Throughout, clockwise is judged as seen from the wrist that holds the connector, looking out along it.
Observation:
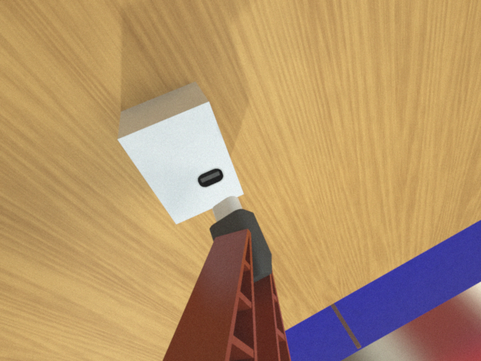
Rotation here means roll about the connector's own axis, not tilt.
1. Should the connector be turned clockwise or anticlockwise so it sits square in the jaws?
clockwise
